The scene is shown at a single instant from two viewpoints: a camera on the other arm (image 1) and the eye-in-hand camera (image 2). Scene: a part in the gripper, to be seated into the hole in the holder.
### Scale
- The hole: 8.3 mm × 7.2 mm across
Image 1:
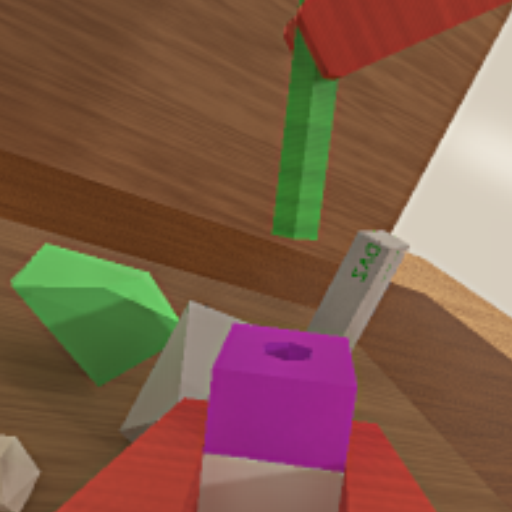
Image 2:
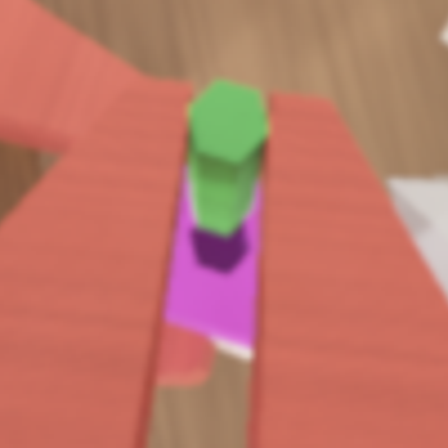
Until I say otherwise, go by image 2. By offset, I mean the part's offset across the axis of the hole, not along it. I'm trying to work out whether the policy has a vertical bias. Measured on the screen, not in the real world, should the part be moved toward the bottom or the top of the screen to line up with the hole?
Bottom
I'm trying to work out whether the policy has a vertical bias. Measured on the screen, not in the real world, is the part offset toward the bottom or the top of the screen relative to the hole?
Top
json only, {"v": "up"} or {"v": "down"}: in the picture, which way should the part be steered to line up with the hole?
{"v": "down"}
